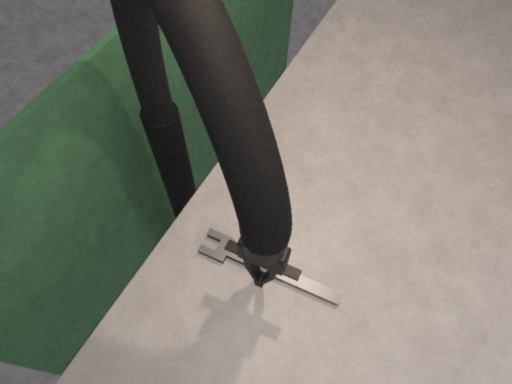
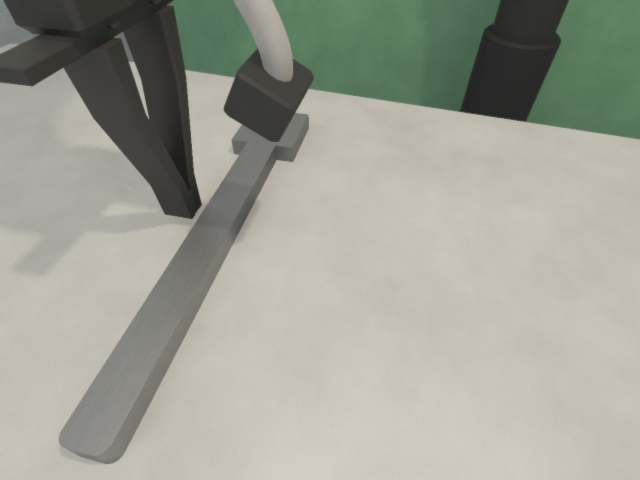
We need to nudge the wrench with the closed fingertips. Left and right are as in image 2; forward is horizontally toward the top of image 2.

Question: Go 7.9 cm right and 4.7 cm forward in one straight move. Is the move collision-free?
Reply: No.
